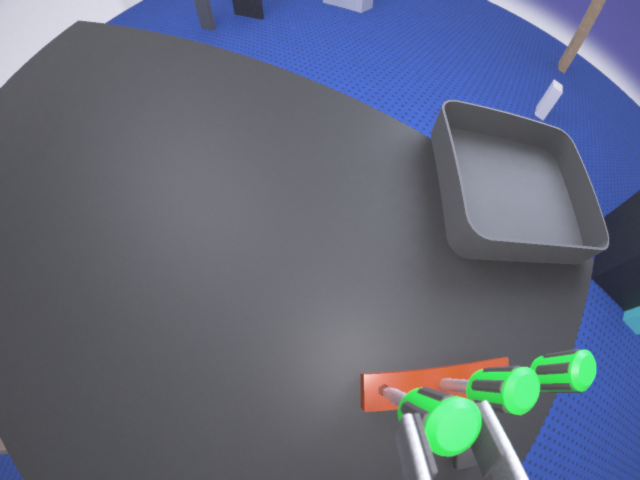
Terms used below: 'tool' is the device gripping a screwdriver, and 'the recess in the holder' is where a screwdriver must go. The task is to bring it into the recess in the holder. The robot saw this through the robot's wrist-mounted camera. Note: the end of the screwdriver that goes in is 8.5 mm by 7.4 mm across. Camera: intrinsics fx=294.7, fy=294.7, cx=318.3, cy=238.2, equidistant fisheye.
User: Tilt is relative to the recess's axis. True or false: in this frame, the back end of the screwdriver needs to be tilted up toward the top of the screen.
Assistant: True
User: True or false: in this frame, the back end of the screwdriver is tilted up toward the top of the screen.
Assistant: False
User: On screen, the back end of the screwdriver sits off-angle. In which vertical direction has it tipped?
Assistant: Down
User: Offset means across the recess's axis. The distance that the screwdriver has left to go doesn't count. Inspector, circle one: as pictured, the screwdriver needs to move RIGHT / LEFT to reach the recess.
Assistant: Left
